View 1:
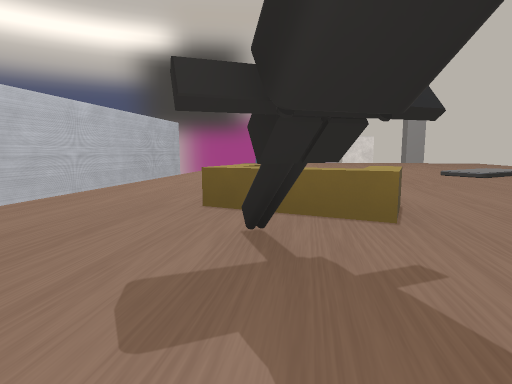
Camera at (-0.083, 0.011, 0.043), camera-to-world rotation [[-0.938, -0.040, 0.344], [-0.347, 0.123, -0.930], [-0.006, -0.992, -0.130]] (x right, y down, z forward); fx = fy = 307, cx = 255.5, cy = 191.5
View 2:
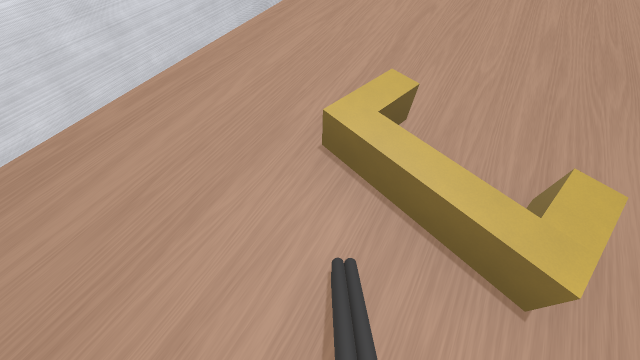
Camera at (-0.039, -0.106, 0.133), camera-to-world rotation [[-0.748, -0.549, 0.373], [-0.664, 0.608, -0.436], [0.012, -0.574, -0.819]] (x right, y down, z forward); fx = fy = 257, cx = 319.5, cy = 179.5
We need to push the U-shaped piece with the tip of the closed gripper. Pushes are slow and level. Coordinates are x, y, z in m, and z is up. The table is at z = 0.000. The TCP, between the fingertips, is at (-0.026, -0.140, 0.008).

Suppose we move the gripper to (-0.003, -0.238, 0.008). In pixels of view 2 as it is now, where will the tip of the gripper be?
(407, 137)

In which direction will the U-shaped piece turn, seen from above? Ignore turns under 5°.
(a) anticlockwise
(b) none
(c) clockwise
c
